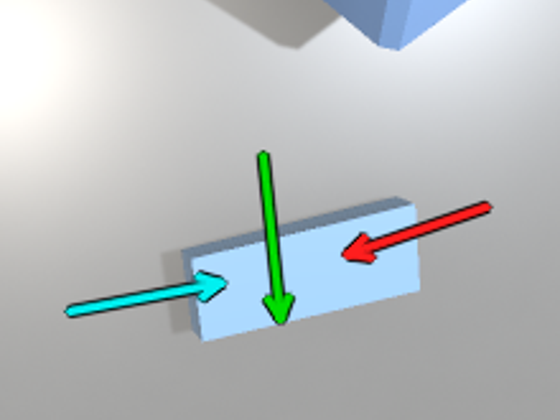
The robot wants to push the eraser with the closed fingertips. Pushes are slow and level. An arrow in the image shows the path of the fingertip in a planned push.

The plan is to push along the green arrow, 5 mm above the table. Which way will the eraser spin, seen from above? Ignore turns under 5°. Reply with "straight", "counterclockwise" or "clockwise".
counterclockwise
